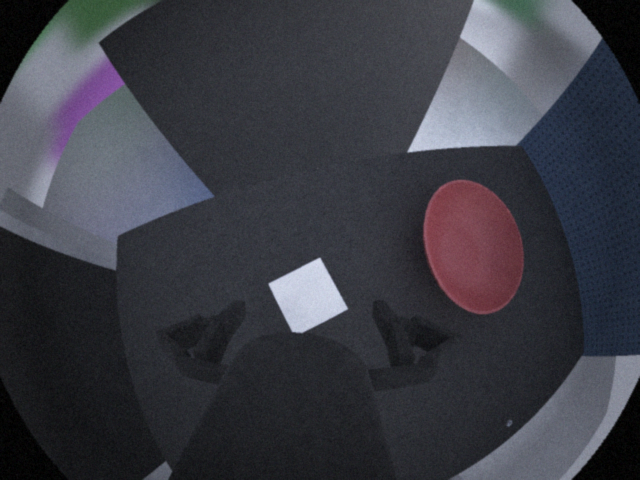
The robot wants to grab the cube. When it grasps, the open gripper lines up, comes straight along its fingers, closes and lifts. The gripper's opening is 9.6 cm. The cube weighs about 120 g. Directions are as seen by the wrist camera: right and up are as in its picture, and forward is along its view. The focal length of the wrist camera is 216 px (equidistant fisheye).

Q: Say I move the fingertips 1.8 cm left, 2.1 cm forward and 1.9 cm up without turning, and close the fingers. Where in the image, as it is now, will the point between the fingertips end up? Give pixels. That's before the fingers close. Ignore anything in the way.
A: (287, 280)

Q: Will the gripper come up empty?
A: Yes.
